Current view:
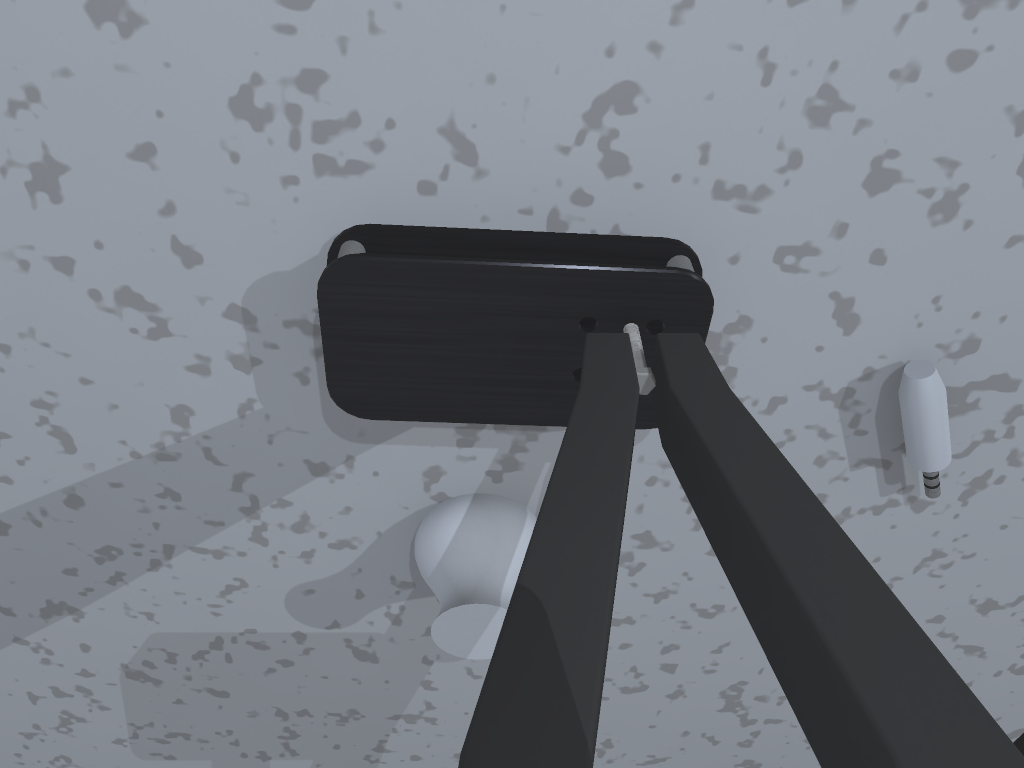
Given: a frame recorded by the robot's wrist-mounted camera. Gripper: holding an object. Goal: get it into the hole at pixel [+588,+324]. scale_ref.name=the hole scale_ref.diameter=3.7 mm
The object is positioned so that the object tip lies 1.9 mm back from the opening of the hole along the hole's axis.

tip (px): [630, 329]
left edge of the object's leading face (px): [623, 330]
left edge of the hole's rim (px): [579, 326]
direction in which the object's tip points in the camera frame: [0.01, -0.58, 0.82]
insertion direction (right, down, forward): [-0.01, -0.62, 0.78]
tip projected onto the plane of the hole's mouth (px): [629, 323]

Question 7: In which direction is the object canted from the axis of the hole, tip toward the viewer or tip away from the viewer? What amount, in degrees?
away, 4 degrees

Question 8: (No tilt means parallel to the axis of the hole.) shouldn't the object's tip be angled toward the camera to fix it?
yes

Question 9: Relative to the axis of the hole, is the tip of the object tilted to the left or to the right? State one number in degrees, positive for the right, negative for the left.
1

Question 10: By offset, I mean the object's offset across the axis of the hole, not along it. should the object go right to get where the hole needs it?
no
